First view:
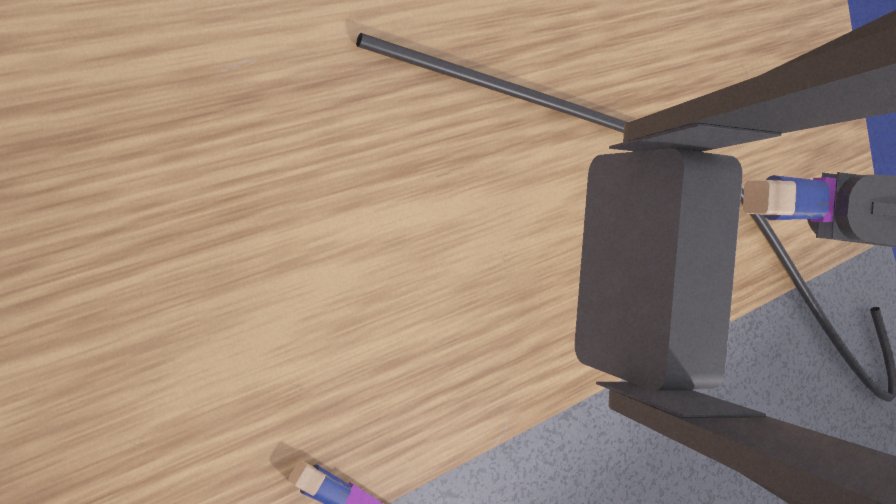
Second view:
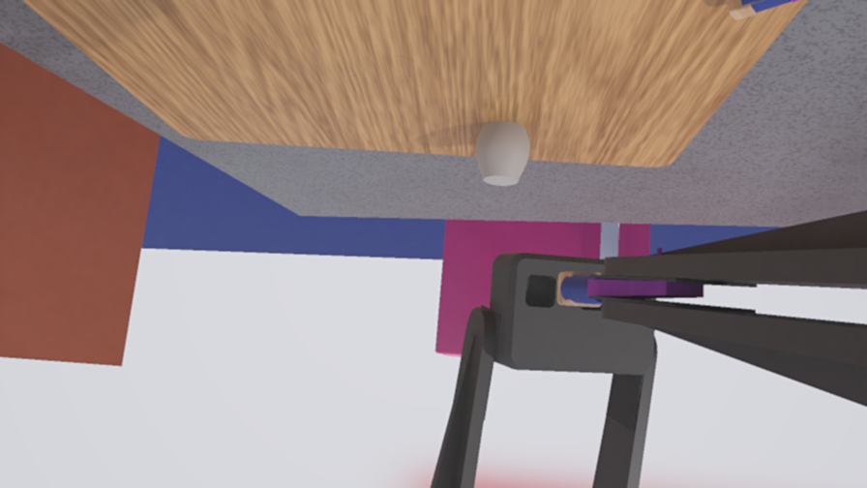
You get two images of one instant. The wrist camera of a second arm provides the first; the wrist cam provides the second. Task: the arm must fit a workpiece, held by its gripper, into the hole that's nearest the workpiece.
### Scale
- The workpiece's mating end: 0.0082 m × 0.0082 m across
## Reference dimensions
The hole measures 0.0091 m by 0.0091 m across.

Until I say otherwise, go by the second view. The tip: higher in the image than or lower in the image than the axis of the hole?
Higher
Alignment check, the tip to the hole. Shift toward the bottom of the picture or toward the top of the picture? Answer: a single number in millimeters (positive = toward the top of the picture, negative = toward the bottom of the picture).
-1.3
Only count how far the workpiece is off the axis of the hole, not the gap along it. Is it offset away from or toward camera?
Toward
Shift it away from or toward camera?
Away
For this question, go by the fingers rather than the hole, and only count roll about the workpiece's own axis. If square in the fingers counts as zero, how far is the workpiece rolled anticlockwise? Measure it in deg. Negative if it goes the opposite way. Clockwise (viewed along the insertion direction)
0.0
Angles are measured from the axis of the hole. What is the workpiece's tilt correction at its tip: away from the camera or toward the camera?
The tip needs 2.7° toward the camera.
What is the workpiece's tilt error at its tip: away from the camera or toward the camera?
The tip is off by 2.7° away from the camera.
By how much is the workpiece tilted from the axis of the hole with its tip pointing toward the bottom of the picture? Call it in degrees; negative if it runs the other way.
+1.9
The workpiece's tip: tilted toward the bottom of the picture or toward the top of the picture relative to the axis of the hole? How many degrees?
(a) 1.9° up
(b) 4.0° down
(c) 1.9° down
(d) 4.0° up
c
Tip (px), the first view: (755, 197)
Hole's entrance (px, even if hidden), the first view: (672, 201)
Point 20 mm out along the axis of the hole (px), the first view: (740, 207)
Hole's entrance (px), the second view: (540, 291)
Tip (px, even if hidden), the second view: (572, 289)
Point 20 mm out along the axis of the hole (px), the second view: (572, 294)
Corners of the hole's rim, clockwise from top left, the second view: (527, 274), (556, 276), (554, 308), (525, 306)
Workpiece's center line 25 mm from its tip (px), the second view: (619, 289)
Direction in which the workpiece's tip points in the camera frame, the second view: [-0.22, 0.06, 0.97]
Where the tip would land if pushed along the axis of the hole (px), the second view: (531, 285)
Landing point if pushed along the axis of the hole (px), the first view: (669, 188)
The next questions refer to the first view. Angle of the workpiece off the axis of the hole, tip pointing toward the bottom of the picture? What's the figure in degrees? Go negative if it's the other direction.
+2.5
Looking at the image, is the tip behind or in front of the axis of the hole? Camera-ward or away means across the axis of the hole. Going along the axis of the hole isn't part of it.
Behind
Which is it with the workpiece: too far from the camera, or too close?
Too far from the camera, 1.6 mm.
